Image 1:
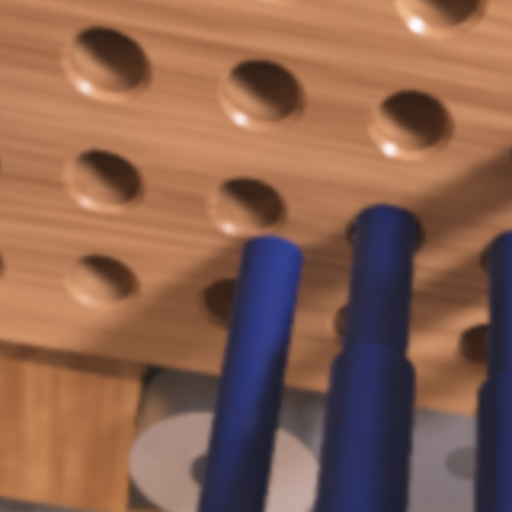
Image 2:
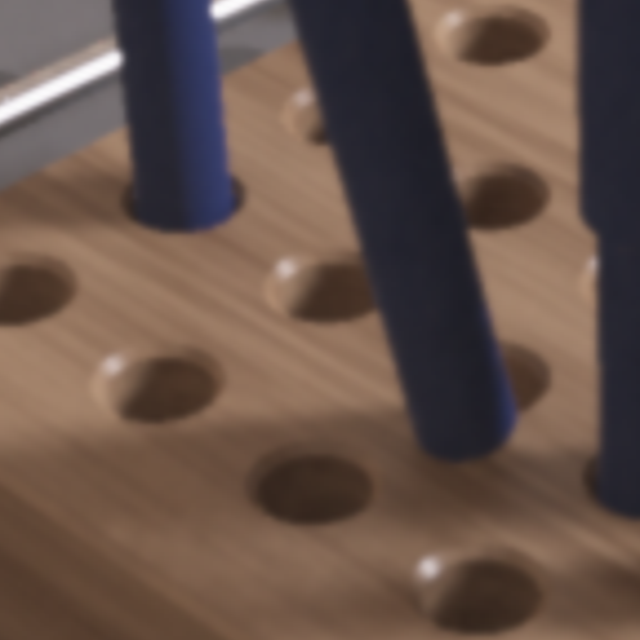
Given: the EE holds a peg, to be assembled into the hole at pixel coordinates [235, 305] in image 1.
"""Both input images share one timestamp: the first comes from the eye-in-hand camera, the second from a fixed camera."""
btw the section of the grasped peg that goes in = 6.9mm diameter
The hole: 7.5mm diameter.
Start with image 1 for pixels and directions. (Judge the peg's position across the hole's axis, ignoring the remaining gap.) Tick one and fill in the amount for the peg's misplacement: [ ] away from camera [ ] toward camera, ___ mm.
Toward camera, 10.3 mm
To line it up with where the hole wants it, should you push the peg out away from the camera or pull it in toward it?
Push out
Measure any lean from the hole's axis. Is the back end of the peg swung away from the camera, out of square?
Yes
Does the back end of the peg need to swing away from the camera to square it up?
No
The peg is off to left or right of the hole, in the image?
Right
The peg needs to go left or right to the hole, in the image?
Left
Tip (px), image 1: (272,253)
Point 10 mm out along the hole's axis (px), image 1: (223,368)
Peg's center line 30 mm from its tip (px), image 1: (233,494)
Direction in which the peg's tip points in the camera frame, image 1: [0.06, -0.89, 0.46]
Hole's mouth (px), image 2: (314,482)
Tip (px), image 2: (465,424)
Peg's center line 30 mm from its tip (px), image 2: (370,79)
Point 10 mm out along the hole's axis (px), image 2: (304,358)
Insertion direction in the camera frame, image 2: [-0.02, 0.74, 0.68]
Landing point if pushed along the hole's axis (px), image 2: (465,434)
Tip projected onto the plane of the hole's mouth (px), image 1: (273,248)
